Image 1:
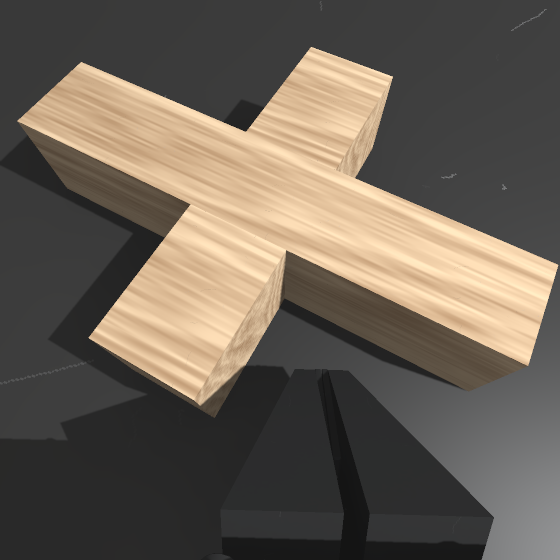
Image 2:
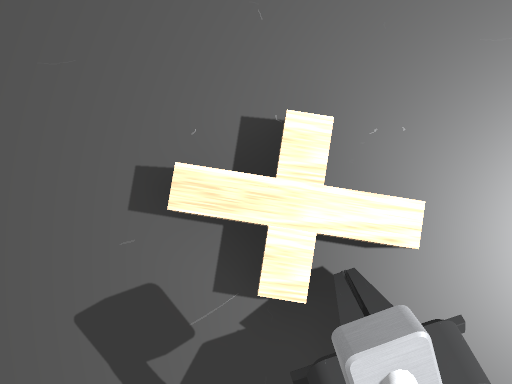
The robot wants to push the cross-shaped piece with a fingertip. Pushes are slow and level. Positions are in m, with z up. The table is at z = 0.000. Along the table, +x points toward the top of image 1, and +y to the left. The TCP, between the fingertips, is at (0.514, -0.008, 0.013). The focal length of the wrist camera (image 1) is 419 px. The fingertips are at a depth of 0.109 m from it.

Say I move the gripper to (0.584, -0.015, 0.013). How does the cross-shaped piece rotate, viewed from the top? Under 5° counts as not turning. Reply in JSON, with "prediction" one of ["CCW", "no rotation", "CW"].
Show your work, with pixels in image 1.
The push goes from (319, 397) to (331, 178).
In image 1, it goes mostly up.
The center of mass is at (266, 219). Projected to the push's height, it's at (266, 224).
The push's line passes right of the center of mass.
Pushing up, right of the center of mass, turns it counterclockwise.
Answer: {"prediction": "CCW"}

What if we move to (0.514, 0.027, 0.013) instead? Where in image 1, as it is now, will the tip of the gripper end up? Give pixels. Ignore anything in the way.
(184, 397)

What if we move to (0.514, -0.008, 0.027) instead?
(324, 387)
